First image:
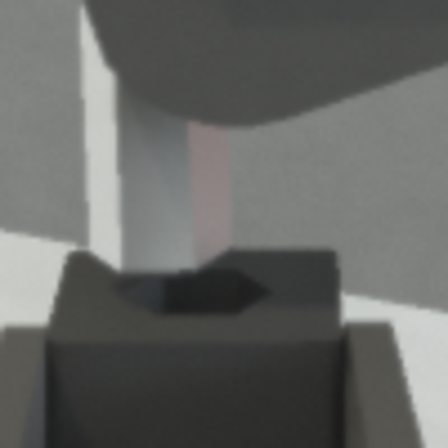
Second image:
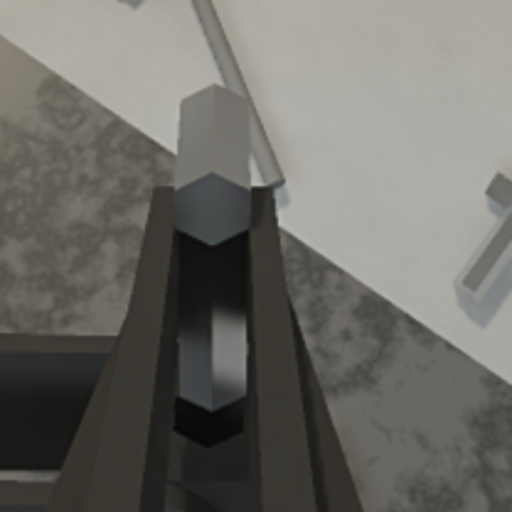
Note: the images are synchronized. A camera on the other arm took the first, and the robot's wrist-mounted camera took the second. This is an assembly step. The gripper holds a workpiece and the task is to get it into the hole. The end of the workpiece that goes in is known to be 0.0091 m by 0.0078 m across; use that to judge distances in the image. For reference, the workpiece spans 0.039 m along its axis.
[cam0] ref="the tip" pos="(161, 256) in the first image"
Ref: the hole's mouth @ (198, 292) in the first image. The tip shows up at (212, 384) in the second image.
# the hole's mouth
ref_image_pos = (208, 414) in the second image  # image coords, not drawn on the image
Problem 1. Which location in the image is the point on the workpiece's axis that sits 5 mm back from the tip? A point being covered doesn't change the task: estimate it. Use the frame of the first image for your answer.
(158, 180)
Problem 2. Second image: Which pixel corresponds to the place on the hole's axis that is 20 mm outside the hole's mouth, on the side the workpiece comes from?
(212, 281)
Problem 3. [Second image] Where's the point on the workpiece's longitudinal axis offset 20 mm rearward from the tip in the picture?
(213, 247)
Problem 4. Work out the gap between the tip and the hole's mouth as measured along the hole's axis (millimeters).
2.2
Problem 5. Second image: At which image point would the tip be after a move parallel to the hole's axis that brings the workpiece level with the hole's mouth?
(212, 398)
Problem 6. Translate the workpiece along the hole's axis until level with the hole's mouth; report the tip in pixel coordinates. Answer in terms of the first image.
(161, 290)
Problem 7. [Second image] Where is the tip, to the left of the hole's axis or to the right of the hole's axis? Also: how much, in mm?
0.4 mm right
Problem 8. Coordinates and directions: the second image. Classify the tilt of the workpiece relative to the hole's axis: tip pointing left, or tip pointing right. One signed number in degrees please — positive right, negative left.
1
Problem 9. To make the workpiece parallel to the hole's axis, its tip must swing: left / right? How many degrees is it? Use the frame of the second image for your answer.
1° left
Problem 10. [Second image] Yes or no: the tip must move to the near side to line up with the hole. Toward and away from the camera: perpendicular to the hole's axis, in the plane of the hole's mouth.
yes
